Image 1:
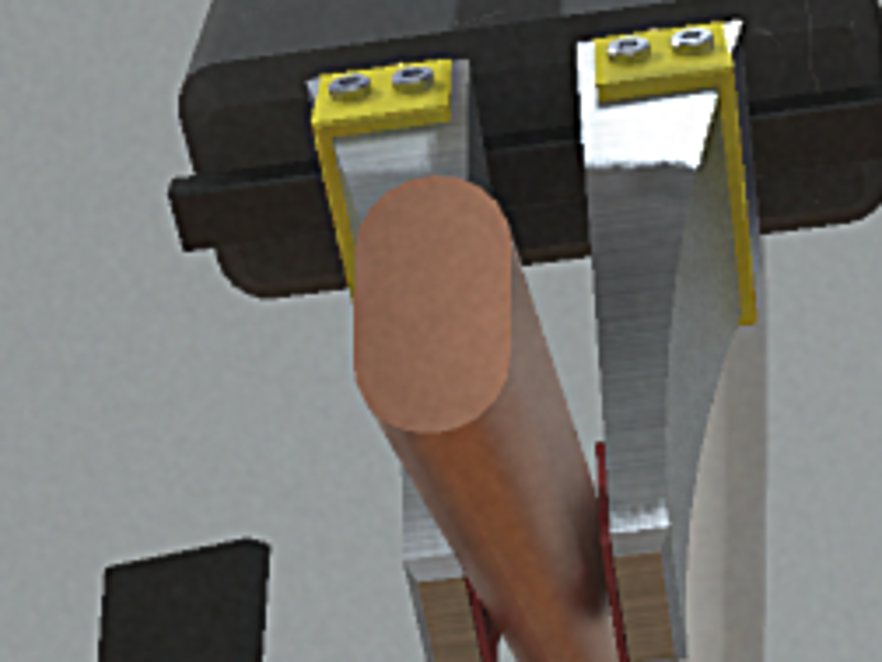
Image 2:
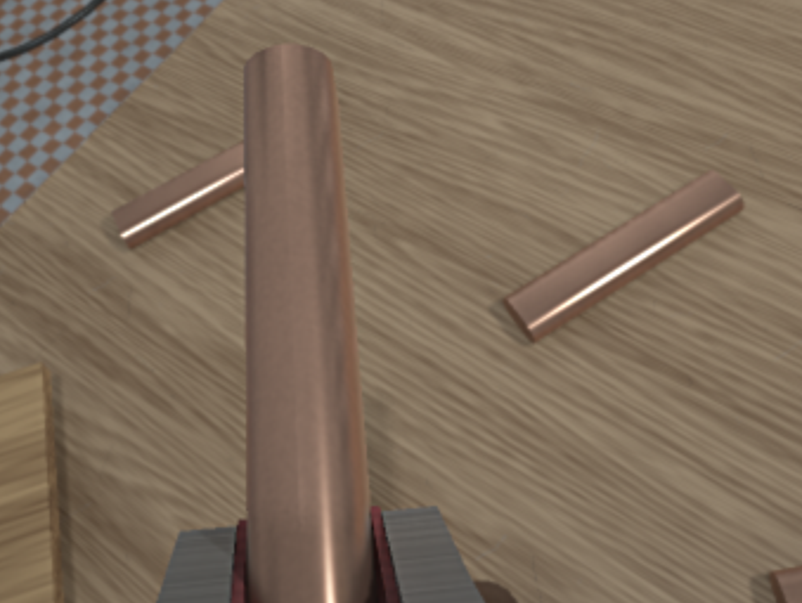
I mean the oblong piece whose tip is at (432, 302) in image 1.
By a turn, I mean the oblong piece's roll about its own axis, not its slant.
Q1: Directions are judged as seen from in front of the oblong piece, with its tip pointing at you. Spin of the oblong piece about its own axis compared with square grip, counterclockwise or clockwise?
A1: clockwise

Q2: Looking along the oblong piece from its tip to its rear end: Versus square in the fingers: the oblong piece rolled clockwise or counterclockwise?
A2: clockwise

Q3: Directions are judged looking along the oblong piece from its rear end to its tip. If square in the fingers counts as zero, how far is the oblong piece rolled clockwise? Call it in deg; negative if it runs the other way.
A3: -6

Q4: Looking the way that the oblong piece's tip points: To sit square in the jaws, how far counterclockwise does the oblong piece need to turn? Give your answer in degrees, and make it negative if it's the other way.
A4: -6
